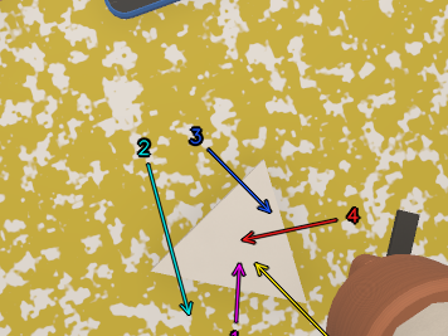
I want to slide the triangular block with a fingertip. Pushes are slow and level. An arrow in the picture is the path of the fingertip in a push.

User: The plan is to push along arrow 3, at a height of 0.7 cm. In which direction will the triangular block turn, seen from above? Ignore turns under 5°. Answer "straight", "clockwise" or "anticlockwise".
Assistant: clockwise
